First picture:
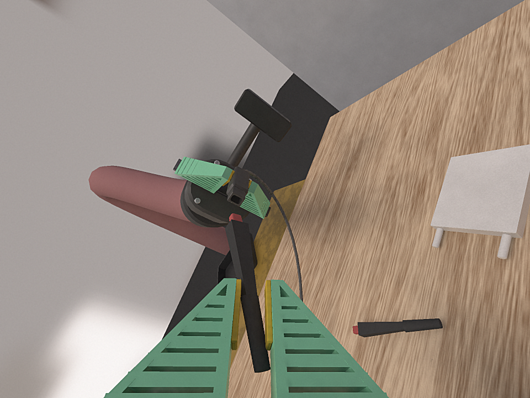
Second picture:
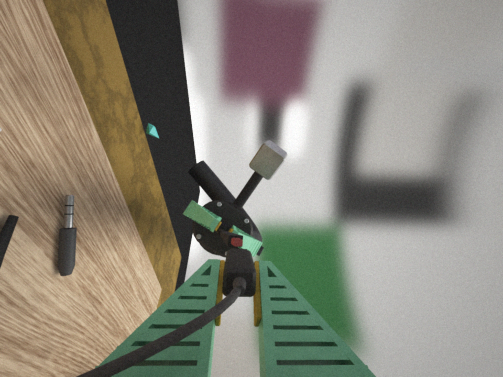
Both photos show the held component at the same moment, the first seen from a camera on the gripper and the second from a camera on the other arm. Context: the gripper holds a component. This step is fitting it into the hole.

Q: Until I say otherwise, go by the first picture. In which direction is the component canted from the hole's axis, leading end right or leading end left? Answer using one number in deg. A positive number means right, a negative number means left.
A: -13.2
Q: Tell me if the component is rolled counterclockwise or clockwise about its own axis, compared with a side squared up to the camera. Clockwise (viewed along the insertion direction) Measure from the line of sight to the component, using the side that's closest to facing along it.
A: clockwise
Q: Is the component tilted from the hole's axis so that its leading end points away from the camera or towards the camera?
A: towards
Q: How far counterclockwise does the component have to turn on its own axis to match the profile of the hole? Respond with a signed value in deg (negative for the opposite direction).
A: -1.8
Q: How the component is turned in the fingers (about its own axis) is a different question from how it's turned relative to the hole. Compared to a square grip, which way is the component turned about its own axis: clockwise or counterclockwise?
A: clockwise
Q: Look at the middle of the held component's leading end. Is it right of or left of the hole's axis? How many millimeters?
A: right, 0.9 mm
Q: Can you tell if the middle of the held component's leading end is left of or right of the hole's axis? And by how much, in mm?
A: right, 0.9 mm
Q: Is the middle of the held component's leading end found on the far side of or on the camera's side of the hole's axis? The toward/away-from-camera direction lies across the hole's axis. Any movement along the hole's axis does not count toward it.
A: camera's side
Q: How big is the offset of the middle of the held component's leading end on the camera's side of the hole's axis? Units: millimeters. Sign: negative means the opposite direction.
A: 2.1
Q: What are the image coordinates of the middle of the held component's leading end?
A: [235, 216]
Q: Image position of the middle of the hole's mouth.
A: [236, 199]
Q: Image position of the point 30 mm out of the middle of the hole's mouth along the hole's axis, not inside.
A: [231, 230]
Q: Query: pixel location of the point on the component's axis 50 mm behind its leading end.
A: [251, 309]
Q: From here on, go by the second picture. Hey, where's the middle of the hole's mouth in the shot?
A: [238, 255]
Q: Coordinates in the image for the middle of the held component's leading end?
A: [238, 242]
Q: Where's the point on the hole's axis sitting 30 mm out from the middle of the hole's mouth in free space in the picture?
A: [238, 243]
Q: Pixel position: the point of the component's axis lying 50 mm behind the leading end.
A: [222, 232]
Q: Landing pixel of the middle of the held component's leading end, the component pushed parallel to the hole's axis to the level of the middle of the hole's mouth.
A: [238, 251]
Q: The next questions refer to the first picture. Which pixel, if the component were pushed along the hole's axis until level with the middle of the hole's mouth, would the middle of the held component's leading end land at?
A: [238, 197]
